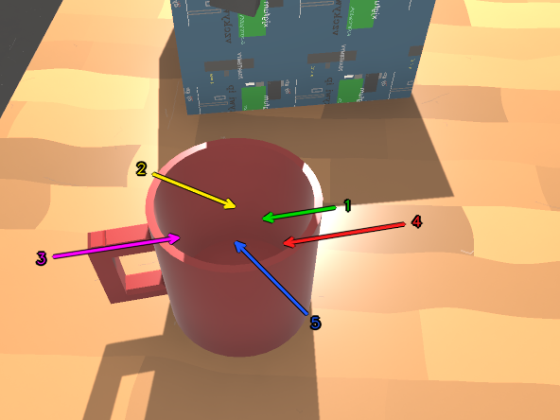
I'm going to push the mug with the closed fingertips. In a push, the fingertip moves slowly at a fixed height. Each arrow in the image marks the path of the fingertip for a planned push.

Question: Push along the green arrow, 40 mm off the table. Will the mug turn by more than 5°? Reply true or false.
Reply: true
